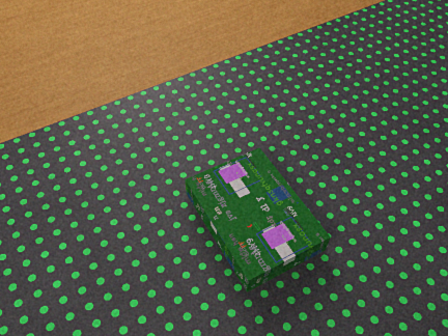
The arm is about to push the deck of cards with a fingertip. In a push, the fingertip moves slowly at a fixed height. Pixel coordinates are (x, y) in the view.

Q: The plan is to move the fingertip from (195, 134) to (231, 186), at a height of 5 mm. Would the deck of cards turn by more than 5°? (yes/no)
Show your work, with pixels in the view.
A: In the view, it goes mostly down.
The center of mass is at (253, 214).
The push's line passes through the center of mass.
Pushing down, through the center of mass, slides it with almost no turn.
Answer: no
